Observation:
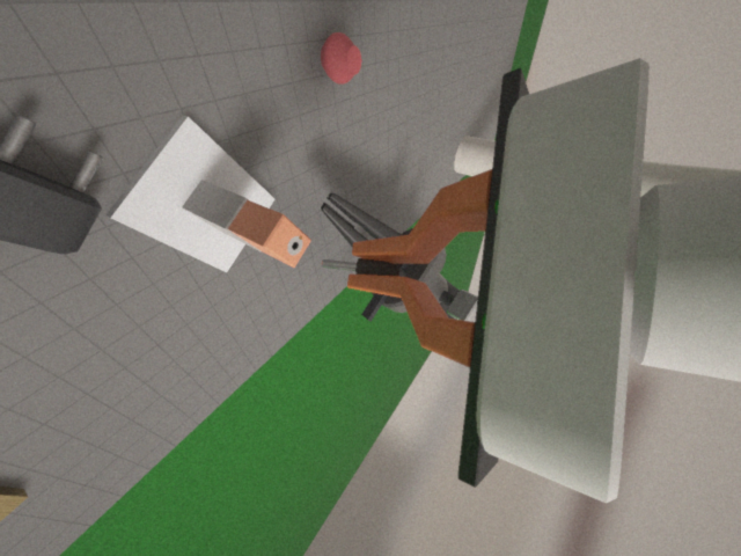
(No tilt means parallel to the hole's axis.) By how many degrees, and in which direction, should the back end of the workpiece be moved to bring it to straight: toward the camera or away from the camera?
13°, toward the camera
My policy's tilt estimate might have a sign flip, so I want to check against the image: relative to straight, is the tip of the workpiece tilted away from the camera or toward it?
The tip is tilted toward the camera.
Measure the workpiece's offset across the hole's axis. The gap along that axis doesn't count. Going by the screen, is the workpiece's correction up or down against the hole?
The correction is up on the screen.
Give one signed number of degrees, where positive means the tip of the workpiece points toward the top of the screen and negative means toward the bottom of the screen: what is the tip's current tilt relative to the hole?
-17
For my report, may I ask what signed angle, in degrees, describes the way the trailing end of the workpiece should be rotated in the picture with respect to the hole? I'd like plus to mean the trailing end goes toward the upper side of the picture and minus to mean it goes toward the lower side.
-17°
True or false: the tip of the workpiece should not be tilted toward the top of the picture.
False
